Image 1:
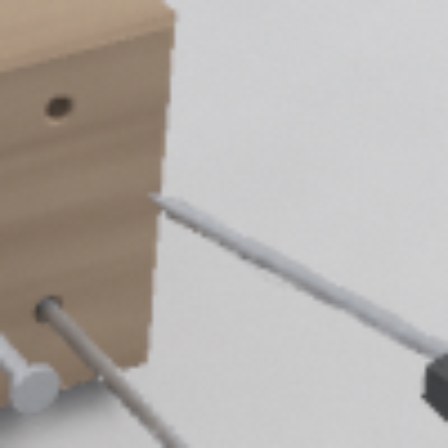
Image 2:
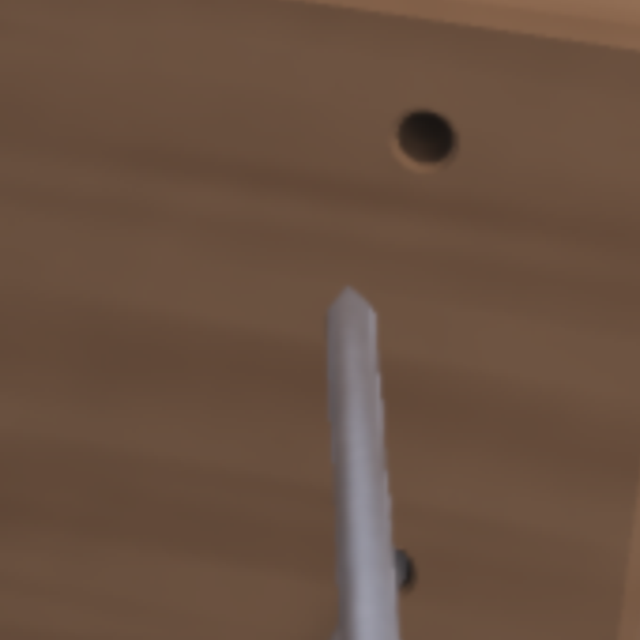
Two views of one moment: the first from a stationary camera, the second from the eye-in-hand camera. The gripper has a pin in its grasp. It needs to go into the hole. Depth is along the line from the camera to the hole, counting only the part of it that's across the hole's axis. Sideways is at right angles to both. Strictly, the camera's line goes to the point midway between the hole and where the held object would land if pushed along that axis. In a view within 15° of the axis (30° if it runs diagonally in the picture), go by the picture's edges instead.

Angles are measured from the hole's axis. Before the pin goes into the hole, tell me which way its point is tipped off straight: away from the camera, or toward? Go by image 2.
Away
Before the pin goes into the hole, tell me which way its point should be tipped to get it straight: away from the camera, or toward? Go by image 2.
Toward
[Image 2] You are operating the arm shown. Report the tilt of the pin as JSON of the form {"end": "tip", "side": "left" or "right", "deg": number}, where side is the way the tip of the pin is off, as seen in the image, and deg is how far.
{"end": "tip", "side": "left", "deg": 13}
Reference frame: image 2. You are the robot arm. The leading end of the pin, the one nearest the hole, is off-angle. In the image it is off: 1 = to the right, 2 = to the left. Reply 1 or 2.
2
